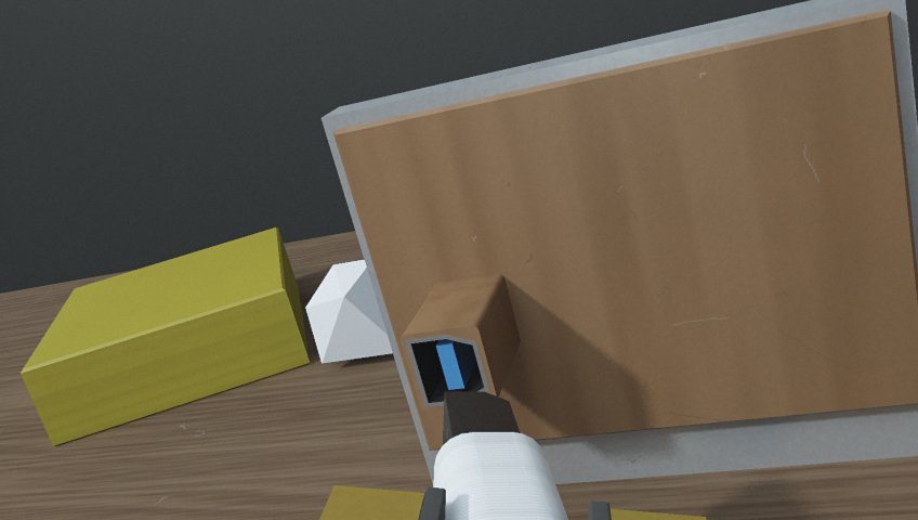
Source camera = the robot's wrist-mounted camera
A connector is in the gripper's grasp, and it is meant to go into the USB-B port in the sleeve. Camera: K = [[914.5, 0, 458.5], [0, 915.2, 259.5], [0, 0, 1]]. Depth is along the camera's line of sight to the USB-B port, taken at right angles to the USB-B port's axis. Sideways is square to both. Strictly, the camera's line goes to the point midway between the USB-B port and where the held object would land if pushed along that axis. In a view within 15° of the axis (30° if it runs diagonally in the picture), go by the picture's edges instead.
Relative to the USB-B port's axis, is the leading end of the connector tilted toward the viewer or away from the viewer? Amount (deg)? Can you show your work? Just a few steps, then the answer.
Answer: Leading end at [475, 423]
10 mm back along its center line: [486, 467]
If it were straight, that would be at [454, 474]
The difference has a component of 16.8 px toward the viewer
At about 8.01 px/mm, that's 16.8 / 8.01 = 2.1 mm
Its back end leans asin(2.1 / 10) = 12° that way, so its leading end points away from the viewer
So: 12° away
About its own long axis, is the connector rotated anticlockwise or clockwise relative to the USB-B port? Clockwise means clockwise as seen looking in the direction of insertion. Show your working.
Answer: Across its leading end, its midline runs from [443, 423] to [507, 423]
Matched to the USB-B port, that would run from [444, 432] to [506, 414]
So it's rolled about 17° clockwise
So: Clockwise
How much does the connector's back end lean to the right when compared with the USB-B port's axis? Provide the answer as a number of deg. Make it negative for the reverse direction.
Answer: +15
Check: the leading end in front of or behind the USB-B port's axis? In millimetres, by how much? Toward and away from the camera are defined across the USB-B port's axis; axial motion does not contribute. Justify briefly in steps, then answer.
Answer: Leading end at [475, 423], USB-B port at [448, 370]
Gap along the axis ≈ 13.6 mm
Pushed straight in, it lands at [499, 366]
Its miss has a component of 25.1 px toward the viewer
Scale that way ≈ 6.8 px/mm
Offset = 25.1 / 6.8 = 3.7 mm
So: 3.7 mm in front
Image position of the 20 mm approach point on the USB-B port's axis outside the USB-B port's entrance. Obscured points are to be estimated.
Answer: [403, 458]
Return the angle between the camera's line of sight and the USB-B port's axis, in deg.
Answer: 32
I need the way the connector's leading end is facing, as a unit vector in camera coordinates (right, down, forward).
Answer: [-0.09, -0.28, 0.96]
